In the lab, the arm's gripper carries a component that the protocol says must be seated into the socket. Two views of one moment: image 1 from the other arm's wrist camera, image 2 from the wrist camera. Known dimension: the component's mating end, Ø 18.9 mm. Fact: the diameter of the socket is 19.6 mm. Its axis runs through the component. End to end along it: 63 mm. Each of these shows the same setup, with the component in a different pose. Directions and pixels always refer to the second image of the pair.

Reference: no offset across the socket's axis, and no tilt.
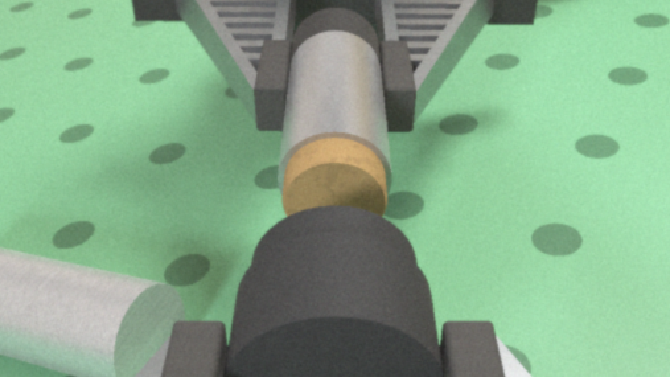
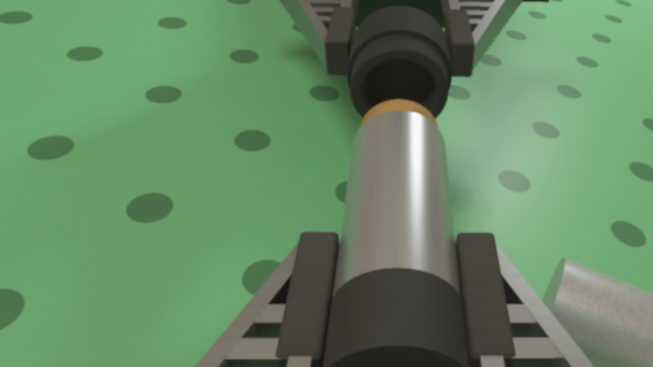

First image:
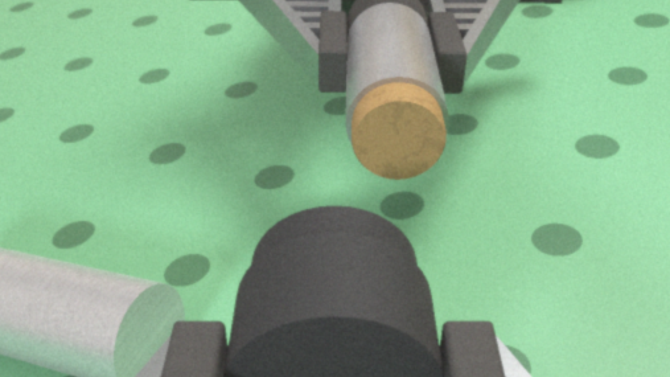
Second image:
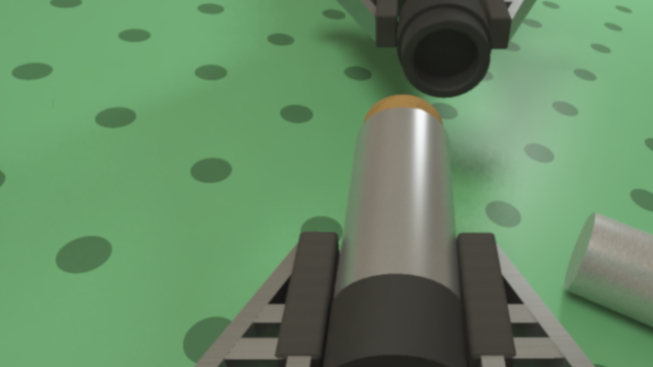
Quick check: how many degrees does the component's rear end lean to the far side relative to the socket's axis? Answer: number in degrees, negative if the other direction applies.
2.5
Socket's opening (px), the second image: (446, 61)
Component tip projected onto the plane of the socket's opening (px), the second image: (403, 55)
